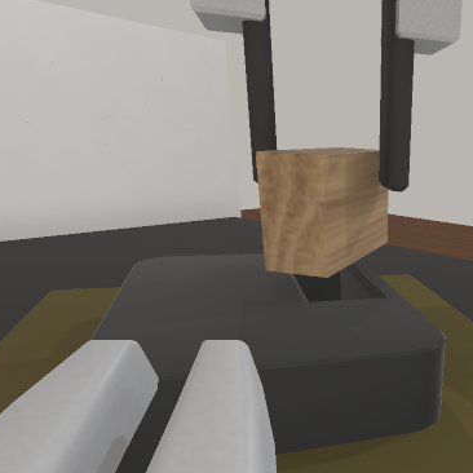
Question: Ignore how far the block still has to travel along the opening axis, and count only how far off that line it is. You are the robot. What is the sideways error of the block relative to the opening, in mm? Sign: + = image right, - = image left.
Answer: +2.2 mm
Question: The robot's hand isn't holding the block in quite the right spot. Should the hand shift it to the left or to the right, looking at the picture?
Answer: It should shift it to the left.
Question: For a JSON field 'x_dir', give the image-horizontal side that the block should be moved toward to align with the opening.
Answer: left
